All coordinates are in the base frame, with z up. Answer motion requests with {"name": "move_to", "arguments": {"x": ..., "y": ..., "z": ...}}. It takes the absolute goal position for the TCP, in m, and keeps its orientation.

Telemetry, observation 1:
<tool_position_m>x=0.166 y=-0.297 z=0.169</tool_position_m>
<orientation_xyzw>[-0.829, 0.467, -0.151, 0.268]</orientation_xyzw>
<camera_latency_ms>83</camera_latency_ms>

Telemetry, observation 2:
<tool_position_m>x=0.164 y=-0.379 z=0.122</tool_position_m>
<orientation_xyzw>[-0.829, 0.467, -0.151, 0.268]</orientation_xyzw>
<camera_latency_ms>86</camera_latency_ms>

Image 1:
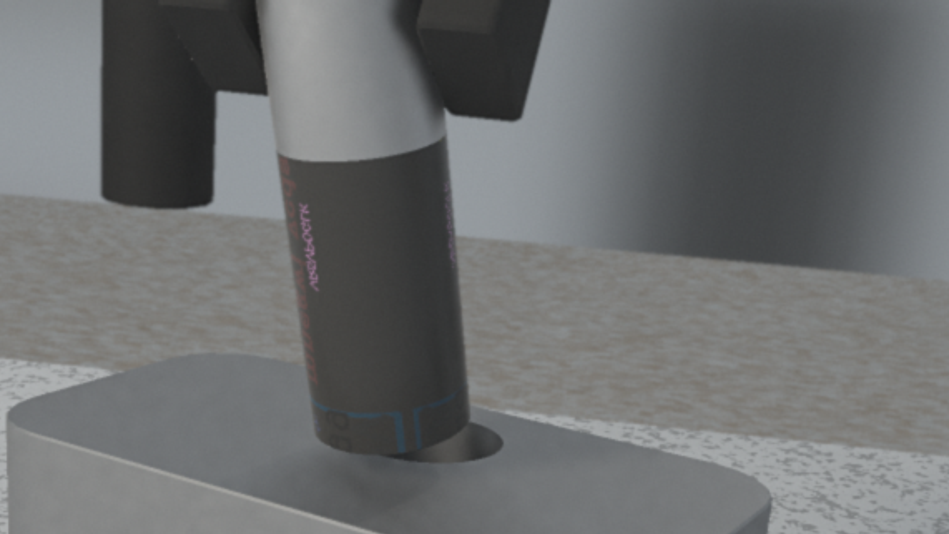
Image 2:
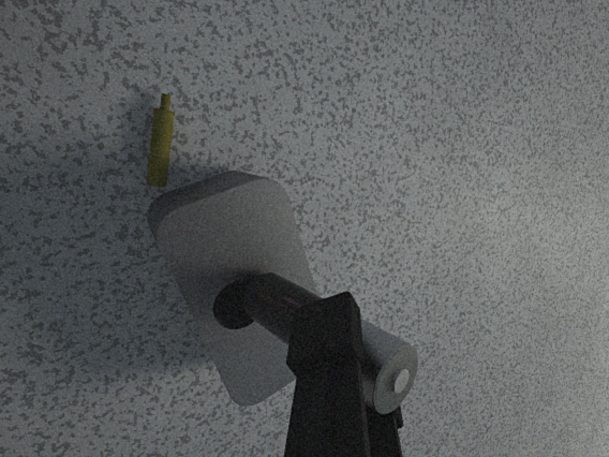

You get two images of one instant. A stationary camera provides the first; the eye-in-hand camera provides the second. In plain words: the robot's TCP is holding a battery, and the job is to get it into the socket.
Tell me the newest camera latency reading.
86 ms

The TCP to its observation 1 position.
{"name": "move_to", "arguments": {"x": 0.166, "y": -0.297, "z": 0.169}}

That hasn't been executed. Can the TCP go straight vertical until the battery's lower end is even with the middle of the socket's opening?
{"name": "move_to", "arguments": {"x": 0.164, "y": -0.379, "z": 0.117}}
